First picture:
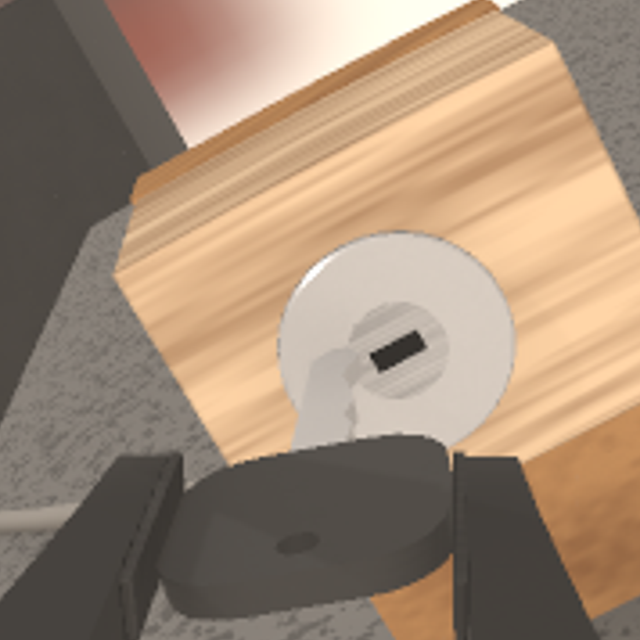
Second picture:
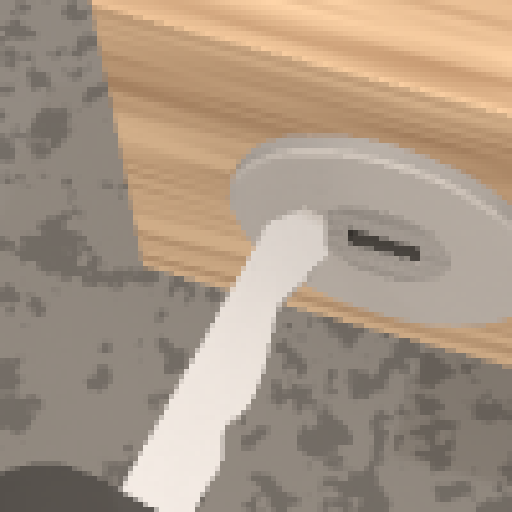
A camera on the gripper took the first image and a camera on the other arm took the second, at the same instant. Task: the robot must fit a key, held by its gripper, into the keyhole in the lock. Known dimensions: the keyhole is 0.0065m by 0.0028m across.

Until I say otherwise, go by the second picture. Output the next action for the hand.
Swing the key's rear end 8° right, pivoting on its tip. Roll it 16° counterclockwise, as seen from its rear end. Shift the key 6.6 mm right and 1.7 mm to the far side. Then guide it straight in.
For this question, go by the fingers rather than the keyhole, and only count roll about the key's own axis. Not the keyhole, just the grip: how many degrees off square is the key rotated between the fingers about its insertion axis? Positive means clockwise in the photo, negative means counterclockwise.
-11°
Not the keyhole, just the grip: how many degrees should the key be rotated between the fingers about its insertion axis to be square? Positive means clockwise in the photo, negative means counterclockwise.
11°
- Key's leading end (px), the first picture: [341, 358]
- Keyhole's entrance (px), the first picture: [398, 351]
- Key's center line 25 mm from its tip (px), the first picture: [325, 441]
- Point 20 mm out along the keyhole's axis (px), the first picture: [417, 409]
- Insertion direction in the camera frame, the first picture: [-0.13, -0.42, 0.90]
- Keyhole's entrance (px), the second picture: [383, 245]
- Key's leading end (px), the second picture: [311, 218]
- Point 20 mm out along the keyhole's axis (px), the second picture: [313, 448]
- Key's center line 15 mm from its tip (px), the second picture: [235, 359]
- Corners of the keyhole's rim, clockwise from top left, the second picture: [347, 227], [419, 247], [418, 262], [348, 243]
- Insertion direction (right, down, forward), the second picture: [0.28, -0.86, 0.43]
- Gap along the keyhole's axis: 0.7 mm
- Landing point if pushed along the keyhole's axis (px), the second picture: [314, 211]
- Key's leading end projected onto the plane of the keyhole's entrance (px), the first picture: [340, 356]
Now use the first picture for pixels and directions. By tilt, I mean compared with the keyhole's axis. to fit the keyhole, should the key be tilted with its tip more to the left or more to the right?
left
